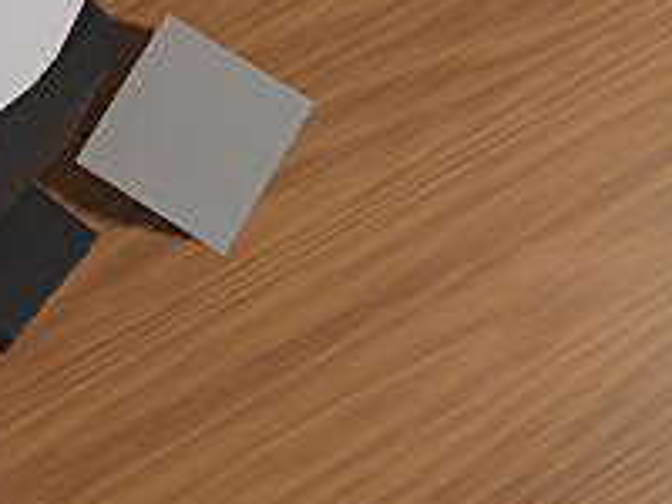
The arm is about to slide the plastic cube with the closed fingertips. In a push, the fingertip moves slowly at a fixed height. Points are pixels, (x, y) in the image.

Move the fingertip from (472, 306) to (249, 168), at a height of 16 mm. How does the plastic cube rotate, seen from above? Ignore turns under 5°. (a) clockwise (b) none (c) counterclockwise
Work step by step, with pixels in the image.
In the image, it goes mostly left.
The center of mass is at (197, 135).
The push's line passes through the center of mass.
Pushing left, through the center of mass, slides it with almost no turn.
Answer: b
